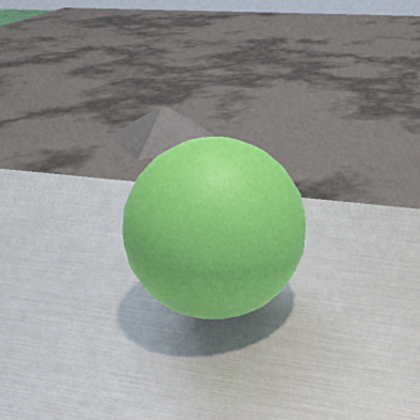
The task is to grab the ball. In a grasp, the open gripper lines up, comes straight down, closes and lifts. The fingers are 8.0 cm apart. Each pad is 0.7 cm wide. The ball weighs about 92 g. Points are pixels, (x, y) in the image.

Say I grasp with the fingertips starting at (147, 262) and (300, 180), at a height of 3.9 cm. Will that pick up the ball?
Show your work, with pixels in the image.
Way in: clear.
The fingers overlap it by 2.7 cm from their tips.
Width at the pads: 6.4 cm
Once gripped, the pads press on it about 15° from head-on.
Weight: about 92 g
Center of mass: (216, 228), 0.8 cm horizontally from the middle of where it's gripped
The pads can hold that.
Answer: Yes.
